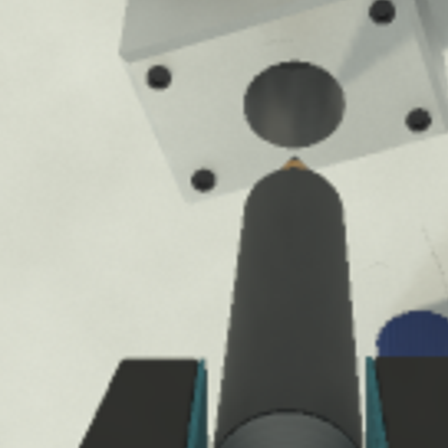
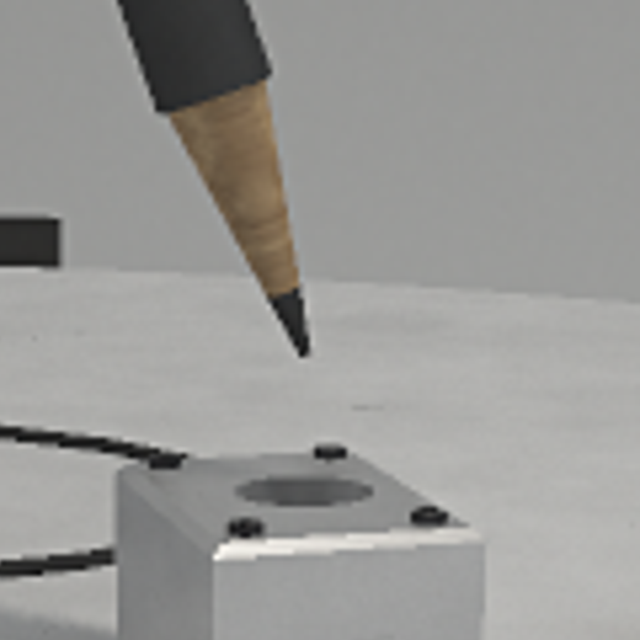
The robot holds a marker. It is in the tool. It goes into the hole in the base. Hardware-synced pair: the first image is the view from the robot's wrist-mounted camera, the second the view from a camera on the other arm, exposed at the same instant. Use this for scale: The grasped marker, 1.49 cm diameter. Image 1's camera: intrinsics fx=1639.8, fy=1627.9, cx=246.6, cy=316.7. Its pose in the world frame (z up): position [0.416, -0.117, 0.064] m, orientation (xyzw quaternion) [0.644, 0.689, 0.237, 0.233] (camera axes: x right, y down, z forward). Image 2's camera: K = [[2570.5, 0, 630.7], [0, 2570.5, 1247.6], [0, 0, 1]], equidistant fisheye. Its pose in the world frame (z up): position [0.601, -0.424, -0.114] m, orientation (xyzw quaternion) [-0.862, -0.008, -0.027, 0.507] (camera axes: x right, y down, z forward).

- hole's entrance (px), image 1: [294, 105]
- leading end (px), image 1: [294, 160]
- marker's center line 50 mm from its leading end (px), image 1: [293, 245]
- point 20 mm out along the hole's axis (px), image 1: [294, 168]
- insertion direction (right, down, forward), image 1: [0.02, -0.63, 0.78]
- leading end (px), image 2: [305, 355]
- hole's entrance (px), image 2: [303, 491]
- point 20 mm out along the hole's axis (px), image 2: [305, 336]
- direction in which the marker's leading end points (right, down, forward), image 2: [0.28, 0.82, 0.50]
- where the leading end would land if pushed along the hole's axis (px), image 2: [303, 491]
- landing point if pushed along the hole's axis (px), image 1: [294, 105]

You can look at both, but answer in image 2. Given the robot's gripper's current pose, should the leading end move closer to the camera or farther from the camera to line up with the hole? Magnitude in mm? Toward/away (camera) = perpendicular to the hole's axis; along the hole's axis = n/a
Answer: 0.0 mm

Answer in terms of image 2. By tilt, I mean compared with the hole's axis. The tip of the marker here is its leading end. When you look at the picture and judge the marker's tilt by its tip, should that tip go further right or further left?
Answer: The tip should go further left.

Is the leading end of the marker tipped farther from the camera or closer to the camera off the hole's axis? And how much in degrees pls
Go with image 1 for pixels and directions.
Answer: farther, 20°

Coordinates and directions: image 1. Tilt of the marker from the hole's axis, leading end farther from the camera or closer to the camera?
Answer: farther
